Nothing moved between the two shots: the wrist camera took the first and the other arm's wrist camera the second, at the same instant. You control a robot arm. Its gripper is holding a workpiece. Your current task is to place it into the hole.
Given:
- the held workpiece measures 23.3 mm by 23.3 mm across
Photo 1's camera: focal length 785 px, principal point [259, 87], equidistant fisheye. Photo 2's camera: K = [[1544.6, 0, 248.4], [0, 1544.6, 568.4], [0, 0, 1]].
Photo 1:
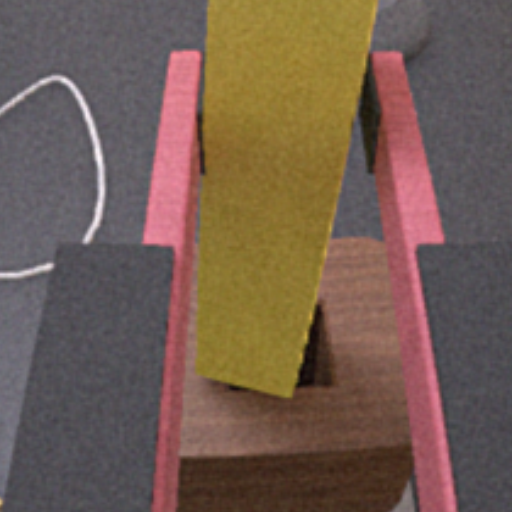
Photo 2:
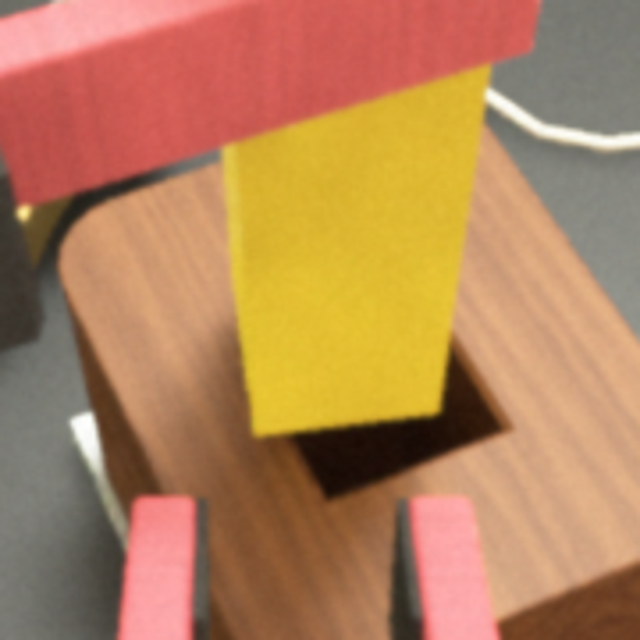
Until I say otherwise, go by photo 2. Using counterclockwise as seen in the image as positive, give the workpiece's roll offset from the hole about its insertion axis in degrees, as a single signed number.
-16.6
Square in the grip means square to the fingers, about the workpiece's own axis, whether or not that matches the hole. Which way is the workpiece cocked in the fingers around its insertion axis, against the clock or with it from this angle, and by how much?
With the clock, 13.9°
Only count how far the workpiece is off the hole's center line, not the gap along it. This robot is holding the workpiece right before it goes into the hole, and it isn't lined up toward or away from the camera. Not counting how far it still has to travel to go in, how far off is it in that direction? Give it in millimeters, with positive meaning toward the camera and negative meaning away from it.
-3.8 mm
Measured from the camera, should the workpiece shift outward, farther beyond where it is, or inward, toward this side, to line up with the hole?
Inward
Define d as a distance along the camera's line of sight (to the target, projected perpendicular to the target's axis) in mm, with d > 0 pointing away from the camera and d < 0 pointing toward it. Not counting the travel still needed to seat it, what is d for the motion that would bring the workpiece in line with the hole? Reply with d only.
-3.8
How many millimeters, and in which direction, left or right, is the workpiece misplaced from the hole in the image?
5.5 mm, left
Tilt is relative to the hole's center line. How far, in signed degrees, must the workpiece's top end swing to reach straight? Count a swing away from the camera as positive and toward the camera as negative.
+4.5°
